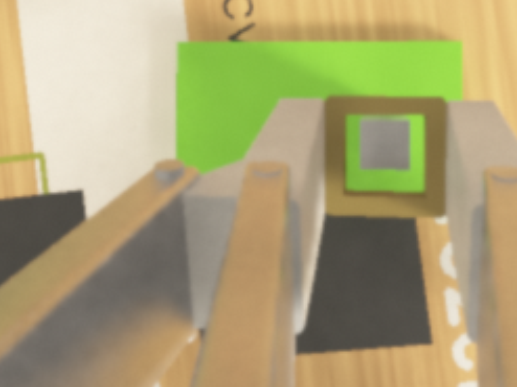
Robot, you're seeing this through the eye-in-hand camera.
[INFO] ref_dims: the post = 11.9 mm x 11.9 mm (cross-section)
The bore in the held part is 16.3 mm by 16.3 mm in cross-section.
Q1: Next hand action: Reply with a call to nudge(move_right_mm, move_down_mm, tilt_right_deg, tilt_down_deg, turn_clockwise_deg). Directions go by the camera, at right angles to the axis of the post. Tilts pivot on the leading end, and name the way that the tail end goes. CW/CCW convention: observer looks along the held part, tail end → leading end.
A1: nudge(0.0, -0.1, 0, 0, 0)
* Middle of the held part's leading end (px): (384, 152)
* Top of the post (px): (384, 145)
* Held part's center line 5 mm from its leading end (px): (384, 154)
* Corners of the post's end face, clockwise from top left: (360, 120), (410, 120), (409, 170), (360, 169)
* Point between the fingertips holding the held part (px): (384, 152)
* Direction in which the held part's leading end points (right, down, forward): [0.15, 0.03, 0.99]
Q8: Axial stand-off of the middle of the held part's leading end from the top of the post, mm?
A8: Hard to tell from nearly end-on: probably 11 to 30 mm. A look from the side would help.
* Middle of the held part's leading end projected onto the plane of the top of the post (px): (384, 145)
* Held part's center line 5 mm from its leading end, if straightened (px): (384, 154)
